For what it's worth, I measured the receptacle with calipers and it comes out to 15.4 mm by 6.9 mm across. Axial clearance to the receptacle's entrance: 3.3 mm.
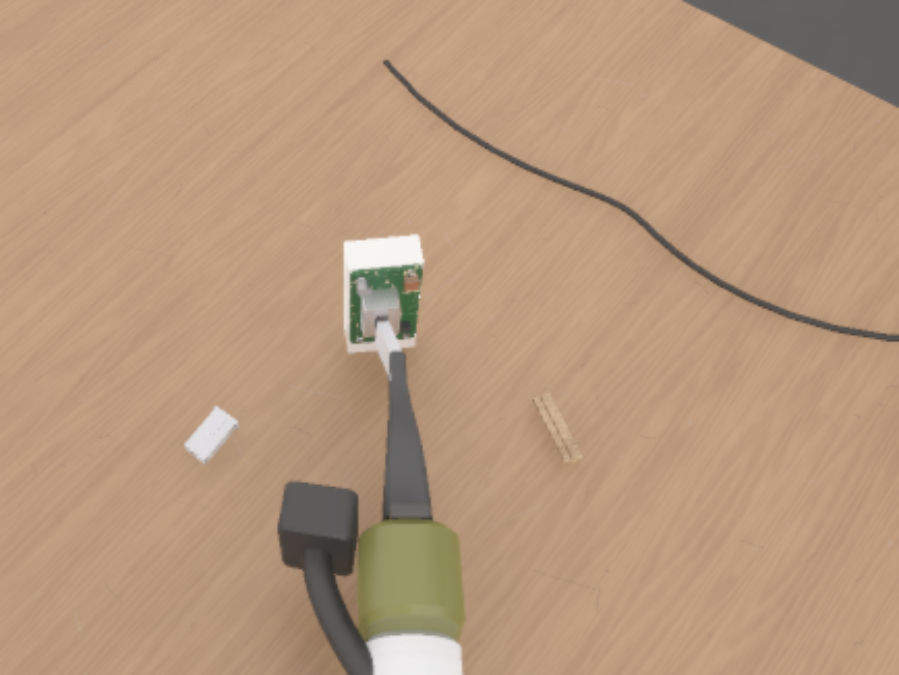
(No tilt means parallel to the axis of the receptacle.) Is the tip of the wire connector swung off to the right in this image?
No.
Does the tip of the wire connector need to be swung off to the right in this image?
Yes.
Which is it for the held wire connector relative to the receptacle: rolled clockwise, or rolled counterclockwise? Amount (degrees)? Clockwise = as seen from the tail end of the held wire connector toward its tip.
Hard to tell from this view: somewhere between 14° clockwise and 21° counterclockwise. I'd look again from closer, or from another side.
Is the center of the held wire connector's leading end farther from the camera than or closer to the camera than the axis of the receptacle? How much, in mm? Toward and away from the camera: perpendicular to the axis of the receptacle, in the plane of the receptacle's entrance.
Hard to tell from this view: somewhere between 1.0 mm closer and 9.0 mm farther. I'd look again from closer, or from another side.
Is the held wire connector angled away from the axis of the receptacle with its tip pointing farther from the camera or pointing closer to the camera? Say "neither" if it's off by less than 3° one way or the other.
farther
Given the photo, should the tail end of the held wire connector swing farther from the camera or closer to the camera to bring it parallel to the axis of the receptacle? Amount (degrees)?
farther, 18°
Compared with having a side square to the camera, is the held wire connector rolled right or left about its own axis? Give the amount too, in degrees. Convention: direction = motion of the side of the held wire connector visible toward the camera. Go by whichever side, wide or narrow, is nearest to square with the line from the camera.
Can't tell exactly from this view: probably between 3° right and 38° right. A closer look or another angle would help.
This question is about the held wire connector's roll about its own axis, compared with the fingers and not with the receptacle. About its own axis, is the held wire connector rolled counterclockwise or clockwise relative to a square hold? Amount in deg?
Unclear from this view: probably between 29° clockwise and 6° counterclockwise. A closer look or another angle would help.
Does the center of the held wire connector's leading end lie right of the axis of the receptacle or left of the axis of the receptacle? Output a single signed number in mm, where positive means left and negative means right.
0.8
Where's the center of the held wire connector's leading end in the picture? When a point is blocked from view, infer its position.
(381, 332)
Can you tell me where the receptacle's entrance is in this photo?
(381, 322)
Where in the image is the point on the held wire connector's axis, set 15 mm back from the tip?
(389, 350)
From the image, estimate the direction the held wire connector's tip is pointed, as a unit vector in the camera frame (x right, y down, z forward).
[-0.19, -0.54, 0.82]
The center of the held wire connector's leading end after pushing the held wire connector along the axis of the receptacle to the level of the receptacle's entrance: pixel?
(380, 327)
